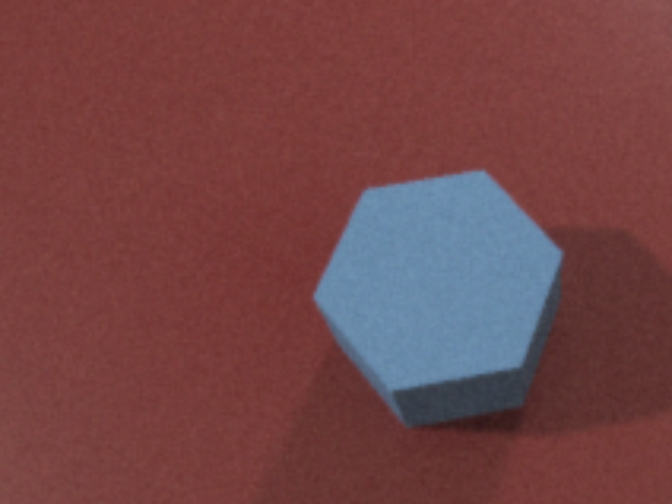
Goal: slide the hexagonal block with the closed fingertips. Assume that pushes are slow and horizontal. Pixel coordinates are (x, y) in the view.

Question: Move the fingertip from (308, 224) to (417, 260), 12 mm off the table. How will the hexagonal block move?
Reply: It slides, and turns clockwise by about 15° (seen from above).

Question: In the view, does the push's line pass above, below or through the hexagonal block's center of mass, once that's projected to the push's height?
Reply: Above it

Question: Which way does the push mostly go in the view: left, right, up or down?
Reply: right
